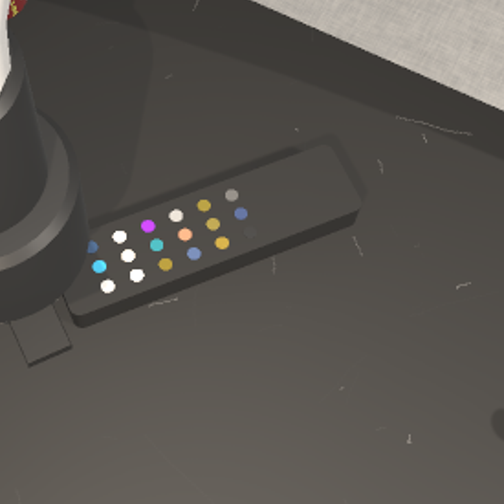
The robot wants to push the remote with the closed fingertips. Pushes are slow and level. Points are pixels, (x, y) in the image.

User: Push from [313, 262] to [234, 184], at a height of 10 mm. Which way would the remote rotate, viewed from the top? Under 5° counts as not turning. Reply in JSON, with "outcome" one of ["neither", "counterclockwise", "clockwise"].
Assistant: {"outcome": "counterclockwise"}
